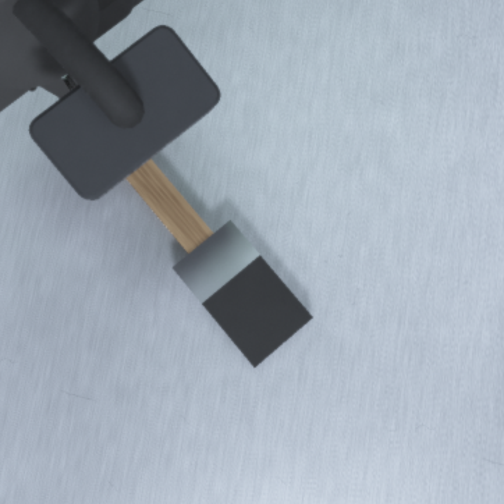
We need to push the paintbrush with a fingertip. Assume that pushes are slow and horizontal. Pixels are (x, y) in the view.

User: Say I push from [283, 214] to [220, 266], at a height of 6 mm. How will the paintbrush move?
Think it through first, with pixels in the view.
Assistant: In the view, it goes mostly left.
The center of mass is at [205, 249].
The push's line passes below the center of mass.
Pushing left, below the center of mass, turns it clockwise.
Answer: It slides, and turns clockwise by about 15° (seen from above).
